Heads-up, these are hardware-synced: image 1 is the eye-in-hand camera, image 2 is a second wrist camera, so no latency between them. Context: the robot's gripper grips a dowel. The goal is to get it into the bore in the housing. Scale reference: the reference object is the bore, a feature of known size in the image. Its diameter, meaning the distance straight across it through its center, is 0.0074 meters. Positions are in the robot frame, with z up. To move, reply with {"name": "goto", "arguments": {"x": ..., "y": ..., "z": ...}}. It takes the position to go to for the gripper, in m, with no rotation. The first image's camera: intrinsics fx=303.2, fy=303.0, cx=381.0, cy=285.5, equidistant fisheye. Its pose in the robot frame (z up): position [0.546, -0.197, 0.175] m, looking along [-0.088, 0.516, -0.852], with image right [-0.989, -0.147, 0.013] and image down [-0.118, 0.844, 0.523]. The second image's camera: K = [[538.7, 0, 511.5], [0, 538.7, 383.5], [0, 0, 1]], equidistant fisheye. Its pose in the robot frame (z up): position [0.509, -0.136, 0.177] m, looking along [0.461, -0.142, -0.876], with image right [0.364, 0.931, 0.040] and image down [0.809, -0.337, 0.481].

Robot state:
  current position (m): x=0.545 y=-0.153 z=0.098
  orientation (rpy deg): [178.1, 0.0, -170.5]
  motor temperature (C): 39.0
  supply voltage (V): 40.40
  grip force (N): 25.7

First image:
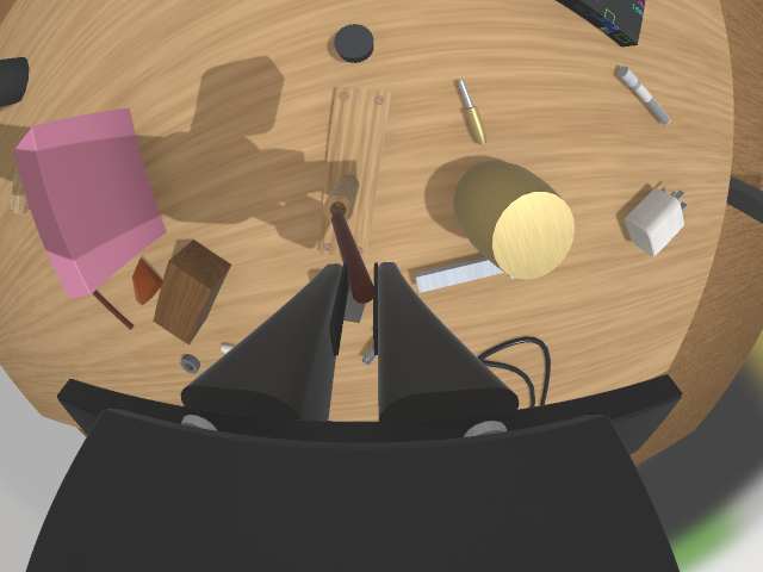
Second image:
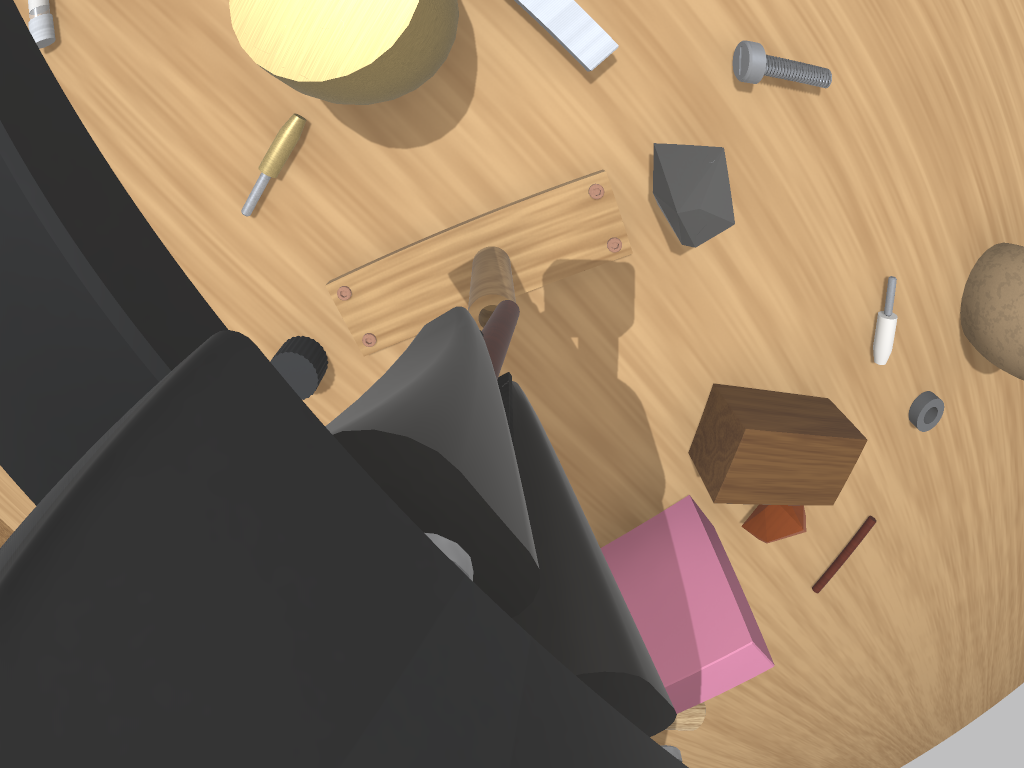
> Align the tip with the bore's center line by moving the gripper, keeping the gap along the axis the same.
{"name": "goto", "arguments": {"x": 0.545, "y": -0.157, "z": 0.098}}
